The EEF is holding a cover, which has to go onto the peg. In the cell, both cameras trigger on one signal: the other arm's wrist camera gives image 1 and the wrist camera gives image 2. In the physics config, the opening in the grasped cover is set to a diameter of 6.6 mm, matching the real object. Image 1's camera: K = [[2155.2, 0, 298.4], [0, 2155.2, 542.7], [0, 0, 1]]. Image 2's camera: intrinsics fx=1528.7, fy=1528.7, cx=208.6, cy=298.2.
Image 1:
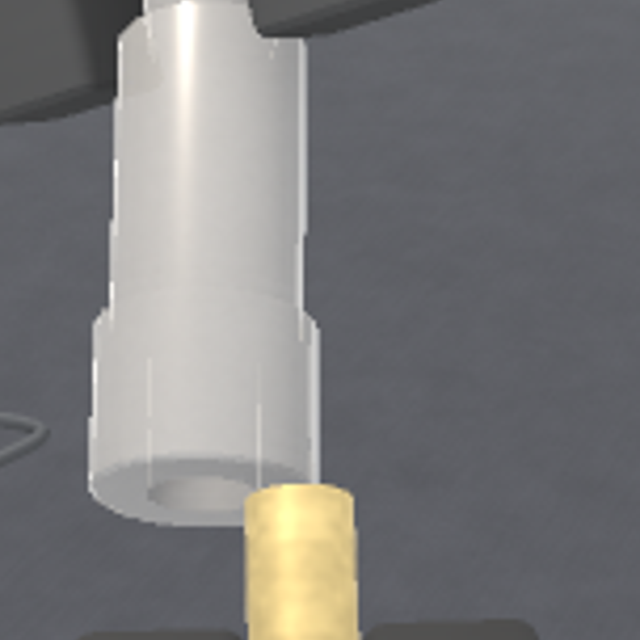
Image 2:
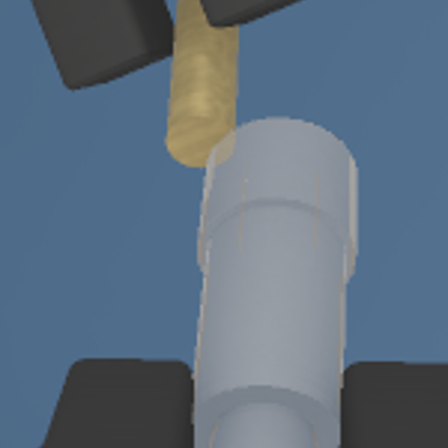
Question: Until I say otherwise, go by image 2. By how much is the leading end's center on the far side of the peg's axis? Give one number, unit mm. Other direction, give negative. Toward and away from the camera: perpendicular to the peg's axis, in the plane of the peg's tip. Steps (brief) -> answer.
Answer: Image 2: leading end at (281, 173), peg at (200, 142)
Image 1: leading end at (203, 494), peg at (299, 502)
Let g be the gap along the axis, d the offset away from image 2's camera, and s the offset to the right in image 2
s ≈ 7.2 mm
In image 2 it looks 2.3 mm out along the axis: 0.66 g + 0.75 d - 0.03 s = 2.3
In image 1 it looks 0.6 mm out along the axis: 0.94 g - 0.29 d - 0.16 s = 0.6
Solving: g = 2.3 mm, d = 1.3 mm
So: +1.3

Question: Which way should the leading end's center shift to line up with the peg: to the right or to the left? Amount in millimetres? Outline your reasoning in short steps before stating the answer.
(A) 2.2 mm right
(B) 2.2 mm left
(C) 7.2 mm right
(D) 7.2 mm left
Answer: Leading end at (281, 173), peg at (200, 142)
Gap along the axis ≈ 2.3 mm
Pushed straight on, it lands at (281, 156)
Its miss has a component of 81.4 px to the right
Scale that way ≈ 11.35 px/mm
Offset = 81.4 / 11.35 = 7.2 mm
So: D

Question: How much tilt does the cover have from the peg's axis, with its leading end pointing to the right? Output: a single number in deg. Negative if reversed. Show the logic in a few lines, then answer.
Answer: Leading end at (281, 173)
20 mm back along its center line: (270, 345)
If it were straight, that would be at (281, 345)
The difference has a component of 10.8 px to the left
At about 12.76 px/mm, that's 10.8 / 12.76 = 0.8 mm
Its tail end leans asin(0.8 / 20) = 2° that way, so its leading end points to the right
So: +2

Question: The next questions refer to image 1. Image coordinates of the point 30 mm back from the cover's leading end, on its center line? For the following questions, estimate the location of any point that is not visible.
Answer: (212, 35)

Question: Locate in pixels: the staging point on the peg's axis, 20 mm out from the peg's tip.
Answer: (288, 179)

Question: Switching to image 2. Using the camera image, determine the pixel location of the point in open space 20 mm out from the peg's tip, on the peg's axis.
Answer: (191, 309)

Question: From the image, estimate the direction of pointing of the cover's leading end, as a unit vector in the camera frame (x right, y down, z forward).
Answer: [0.08, -0.73, 0.68]

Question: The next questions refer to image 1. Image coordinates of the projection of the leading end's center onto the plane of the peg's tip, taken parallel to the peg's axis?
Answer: (203, 532)
